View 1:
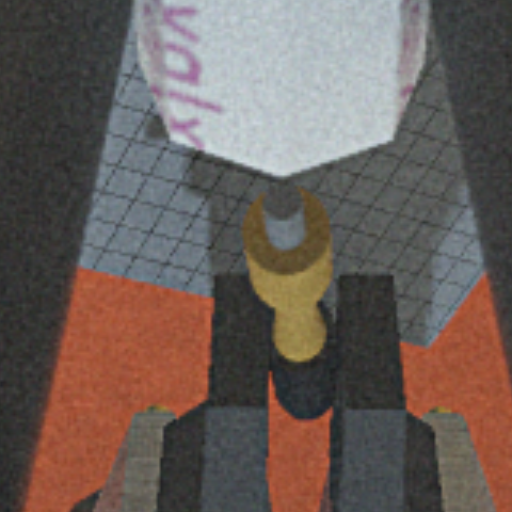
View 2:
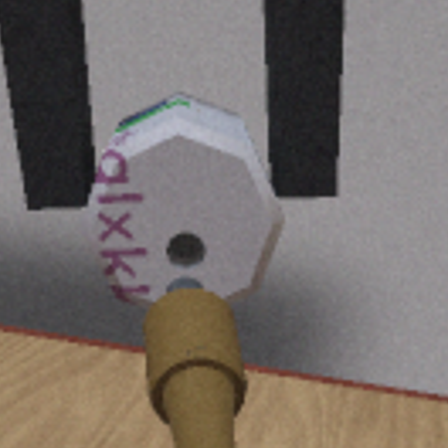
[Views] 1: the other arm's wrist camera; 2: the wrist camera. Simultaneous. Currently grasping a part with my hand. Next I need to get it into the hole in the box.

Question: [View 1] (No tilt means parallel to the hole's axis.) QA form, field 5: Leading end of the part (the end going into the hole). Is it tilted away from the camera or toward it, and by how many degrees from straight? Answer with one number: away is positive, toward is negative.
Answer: -17°

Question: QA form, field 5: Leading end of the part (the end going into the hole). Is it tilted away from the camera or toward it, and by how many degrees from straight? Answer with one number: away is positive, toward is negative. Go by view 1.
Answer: -17°

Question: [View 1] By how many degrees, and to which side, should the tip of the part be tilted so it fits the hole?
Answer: 3° to the right
